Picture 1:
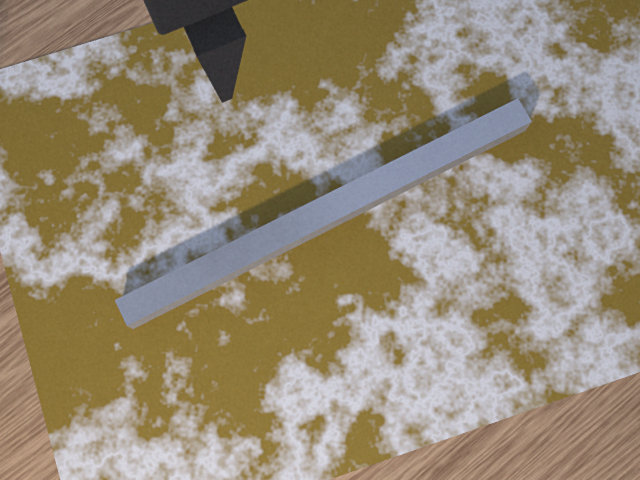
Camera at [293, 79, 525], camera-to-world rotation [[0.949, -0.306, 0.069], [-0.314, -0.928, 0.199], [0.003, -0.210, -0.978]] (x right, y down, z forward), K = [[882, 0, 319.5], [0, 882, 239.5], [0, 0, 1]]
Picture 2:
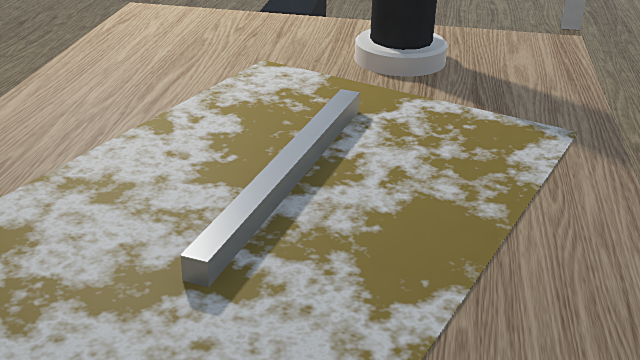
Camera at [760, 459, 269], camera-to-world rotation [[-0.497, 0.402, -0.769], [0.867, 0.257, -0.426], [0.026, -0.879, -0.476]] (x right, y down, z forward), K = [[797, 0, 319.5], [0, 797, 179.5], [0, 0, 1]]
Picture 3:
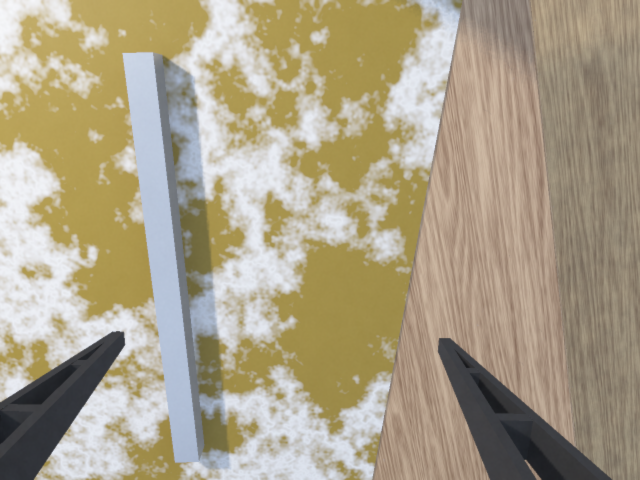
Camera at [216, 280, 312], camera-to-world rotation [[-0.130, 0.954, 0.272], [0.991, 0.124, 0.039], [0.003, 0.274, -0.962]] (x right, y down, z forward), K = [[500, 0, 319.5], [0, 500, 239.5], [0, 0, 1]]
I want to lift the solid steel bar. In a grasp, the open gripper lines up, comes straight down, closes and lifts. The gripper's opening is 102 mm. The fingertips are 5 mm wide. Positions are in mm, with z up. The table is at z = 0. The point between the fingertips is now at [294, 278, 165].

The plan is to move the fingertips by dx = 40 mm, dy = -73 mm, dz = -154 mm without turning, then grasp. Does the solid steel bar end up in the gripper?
Yes

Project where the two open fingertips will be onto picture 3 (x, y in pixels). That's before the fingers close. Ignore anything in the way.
[97, 268] and [258, 272]

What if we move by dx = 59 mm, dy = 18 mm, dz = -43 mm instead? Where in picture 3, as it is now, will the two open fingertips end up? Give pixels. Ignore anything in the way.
[199, 418] and [430, 422]

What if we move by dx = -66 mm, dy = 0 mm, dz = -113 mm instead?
[211, 116] and [412, 121]
